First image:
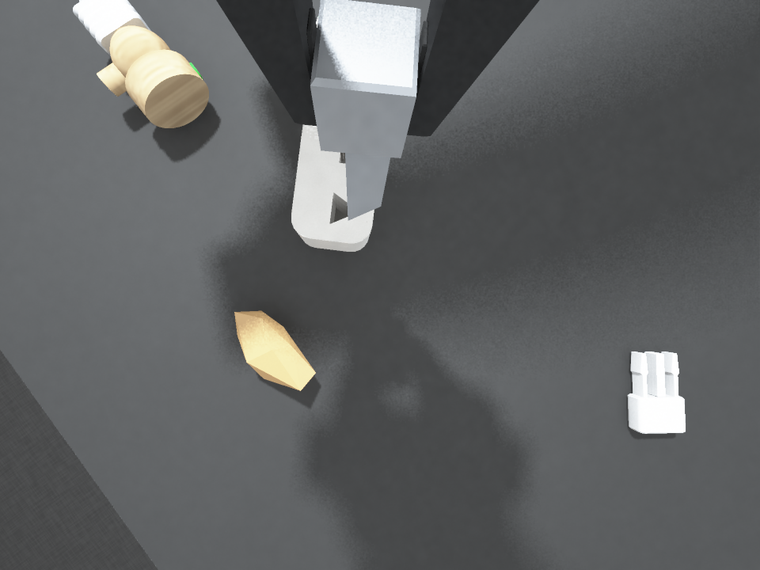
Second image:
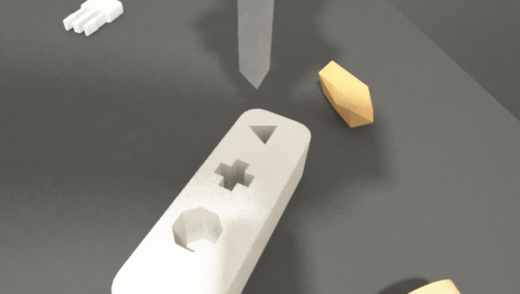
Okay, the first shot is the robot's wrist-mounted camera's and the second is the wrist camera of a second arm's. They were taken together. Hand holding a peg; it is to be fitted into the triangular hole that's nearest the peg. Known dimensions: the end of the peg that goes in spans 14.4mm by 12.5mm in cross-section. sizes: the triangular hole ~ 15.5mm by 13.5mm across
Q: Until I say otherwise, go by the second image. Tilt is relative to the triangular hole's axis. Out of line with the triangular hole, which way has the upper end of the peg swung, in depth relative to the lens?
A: Toward the lens

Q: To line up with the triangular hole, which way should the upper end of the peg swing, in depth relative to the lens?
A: Away from the lens

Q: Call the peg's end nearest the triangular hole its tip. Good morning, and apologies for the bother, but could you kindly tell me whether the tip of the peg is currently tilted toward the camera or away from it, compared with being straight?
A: Away

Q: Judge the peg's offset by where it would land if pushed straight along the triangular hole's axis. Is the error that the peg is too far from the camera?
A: Yes

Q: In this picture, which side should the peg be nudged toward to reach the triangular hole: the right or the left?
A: It should be nudged toward the right.

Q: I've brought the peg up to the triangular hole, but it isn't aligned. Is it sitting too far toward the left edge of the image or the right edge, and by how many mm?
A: The left edge, 6.3 mm
